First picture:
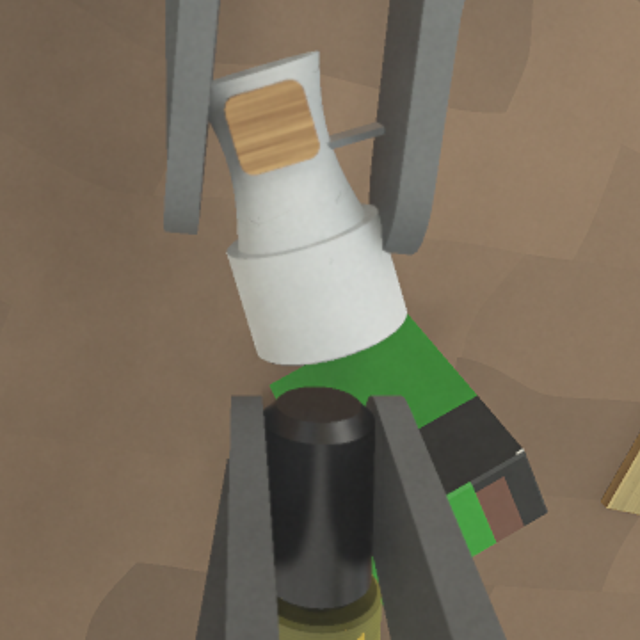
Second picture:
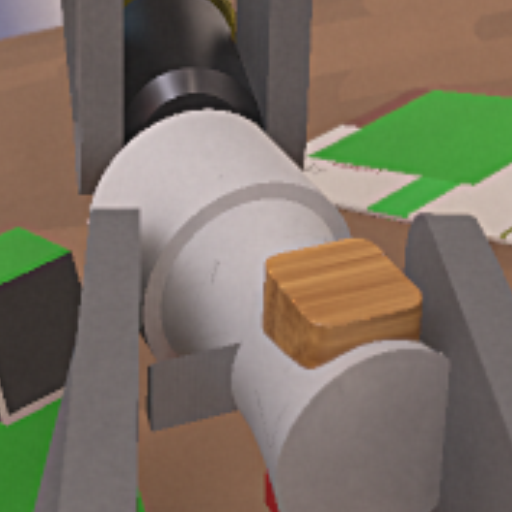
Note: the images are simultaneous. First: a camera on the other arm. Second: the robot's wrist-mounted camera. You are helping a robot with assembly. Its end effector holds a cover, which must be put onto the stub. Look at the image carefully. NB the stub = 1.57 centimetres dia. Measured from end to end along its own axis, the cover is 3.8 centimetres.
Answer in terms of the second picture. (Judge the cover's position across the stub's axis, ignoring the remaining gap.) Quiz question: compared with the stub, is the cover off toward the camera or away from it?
Away from it
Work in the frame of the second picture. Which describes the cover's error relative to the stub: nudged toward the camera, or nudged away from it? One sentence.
It's nudged away from the camera.
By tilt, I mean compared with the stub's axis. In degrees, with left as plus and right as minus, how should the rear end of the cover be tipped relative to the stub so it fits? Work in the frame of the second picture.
+16°
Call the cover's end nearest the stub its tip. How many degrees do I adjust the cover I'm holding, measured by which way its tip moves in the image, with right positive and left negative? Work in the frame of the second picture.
16°
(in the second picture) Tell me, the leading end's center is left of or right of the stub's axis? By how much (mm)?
2.3 mm left
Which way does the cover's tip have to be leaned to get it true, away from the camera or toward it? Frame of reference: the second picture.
Away
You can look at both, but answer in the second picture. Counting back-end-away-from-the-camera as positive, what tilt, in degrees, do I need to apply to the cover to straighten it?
-6 degrees
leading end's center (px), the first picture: (331, 331)
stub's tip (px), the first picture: (318, 403)
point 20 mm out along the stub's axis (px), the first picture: (320, 264)
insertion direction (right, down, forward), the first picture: [0.00, 0.99, 0.13]
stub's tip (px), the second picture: (194, 143)
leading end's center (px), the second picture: (187, 206)
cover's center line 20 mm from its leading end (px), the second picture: (275, 319)
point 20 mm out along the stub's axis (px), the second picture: (220, 242)
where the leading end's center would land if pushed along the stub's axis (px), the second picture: (176, 159)
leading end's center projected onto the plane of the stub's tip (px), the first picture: (330, 397)
